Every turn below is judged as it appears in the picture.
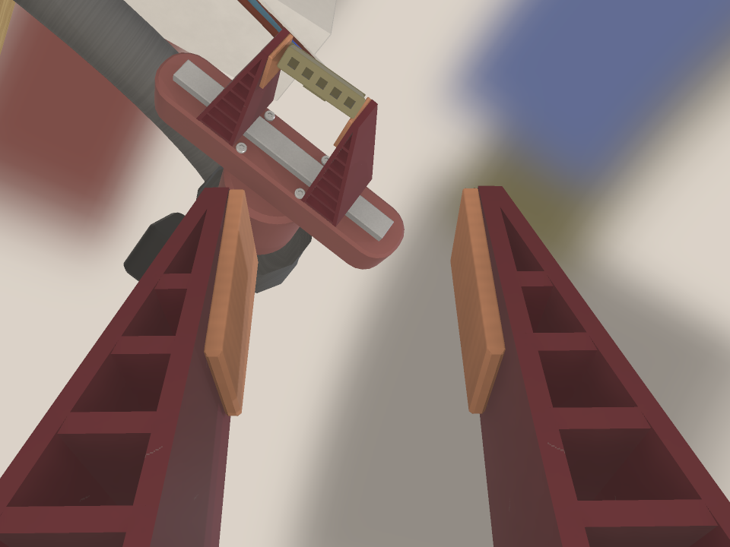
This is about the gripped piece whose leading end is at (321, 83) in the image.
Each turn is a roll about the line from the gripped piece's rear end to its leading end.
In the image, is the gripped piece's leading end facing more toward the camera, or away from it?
toward

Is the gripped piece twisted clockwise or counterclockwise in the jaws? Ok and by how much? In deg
counterclockwise, 3°

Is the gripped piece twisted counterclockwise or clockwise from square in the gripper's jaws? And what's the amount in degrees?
counterclockwise, 3°
